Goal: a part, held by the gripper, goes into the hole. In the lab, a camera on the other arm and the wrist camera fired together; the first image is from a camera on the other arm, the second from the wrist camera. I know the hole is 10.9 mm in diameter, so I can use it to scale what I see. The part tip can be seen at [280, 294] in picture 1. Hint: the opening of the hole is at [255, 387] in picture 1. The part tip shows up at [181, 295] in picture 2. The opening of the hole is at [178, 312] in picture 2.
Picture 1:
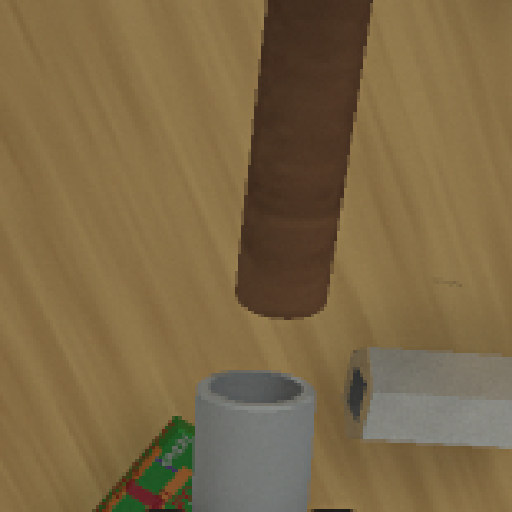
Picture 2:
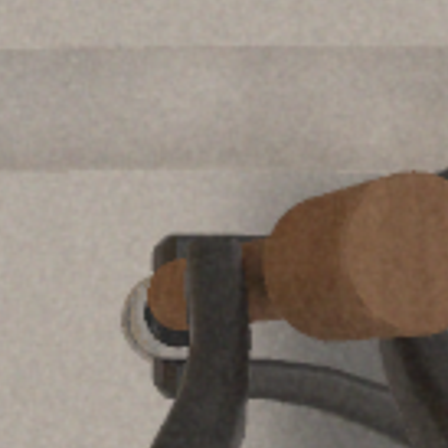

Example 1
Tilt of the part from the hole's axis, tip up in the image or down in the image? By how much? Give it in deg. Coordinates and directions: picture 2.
down, 1 degree

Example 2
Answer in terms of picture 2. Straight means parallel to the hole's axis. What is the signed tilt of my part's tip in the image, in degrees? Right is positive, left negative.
-16°

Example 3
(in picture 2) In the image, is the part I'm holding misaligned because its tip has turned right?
No

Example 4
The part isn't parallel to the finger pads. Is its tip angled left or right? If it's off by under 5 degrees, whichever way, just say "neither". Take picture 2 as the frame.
left

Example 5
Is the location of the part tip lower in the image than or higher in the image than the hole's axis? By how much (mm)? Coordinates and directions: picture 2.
higher, 2 mm

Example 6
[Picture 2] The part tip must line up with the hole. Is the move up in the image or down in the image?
down
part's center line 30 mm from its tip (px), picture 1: [313, 42]
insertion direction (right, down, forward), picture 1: [0.00, 0.91, 0.41]
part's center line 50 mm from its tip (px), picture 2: [314, 271]
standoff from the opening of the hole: 11 mm
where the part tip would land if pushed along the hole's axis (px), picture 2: [177, 298]
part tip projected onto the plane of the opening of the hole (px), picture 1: [275, 386]
